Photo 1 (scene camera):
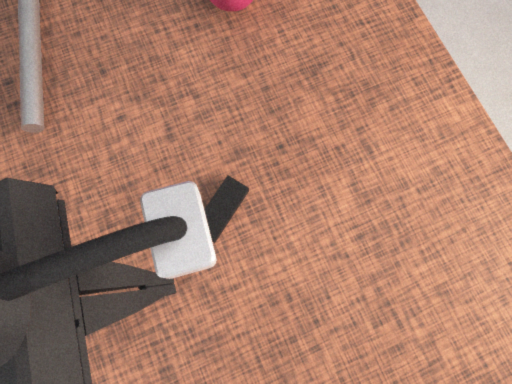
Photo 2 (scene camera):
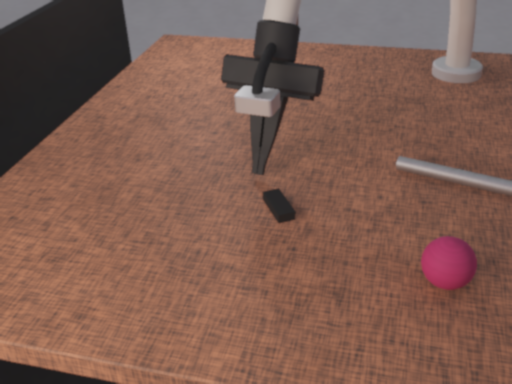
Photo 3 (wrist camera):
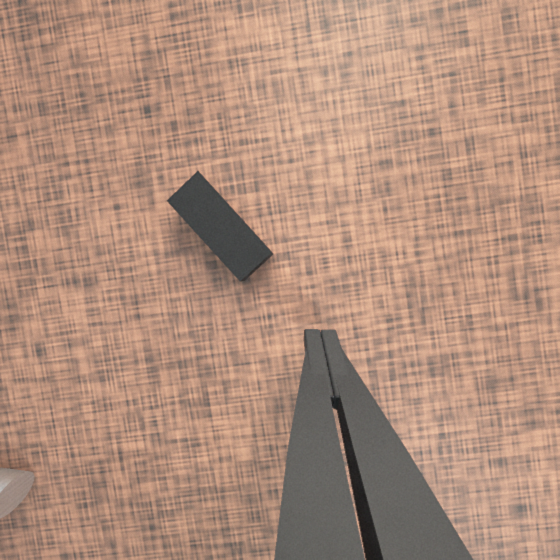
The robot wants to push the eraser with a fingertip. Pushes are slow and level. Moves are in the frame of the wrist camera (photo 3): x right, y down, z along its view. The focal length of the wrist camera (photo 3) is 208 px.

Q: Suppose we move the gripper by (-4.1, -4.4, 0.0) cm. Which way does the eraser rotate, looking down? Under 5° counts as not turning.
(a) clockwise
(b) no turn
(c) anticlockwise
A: b
